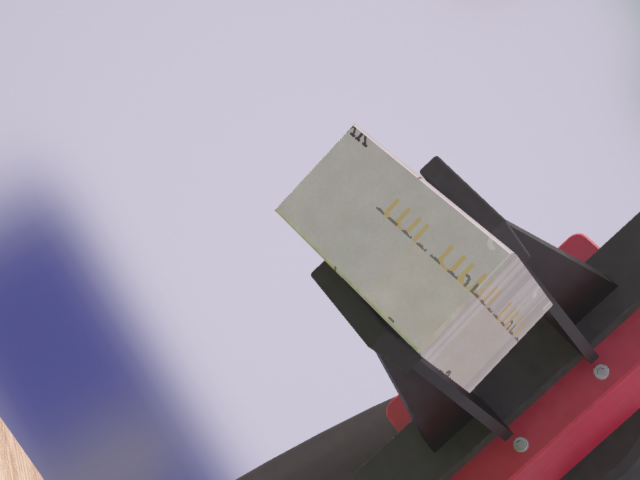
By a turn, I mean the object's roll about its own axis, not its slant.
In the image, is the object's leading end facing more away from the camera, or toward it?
Toward
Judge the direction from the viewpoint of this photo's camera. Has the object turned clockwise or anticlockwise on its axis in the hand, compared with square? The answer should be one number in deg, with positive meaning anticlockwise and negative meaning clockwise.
4
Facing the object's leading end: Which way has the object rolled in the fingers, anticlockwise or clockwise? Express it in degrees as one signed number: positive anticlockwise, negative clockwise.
4
